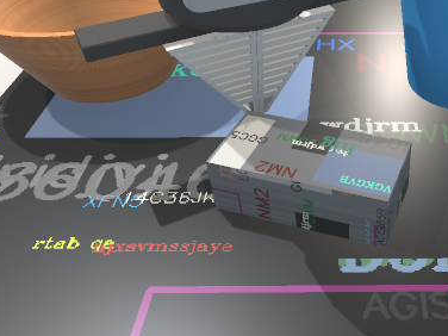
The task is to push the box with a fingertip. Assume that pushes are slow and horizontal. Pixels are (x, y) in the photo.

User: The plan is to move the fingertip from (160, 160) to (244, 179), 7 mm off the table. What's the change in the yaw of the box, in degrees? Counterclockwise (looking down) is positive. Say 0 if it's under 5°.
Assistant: 0
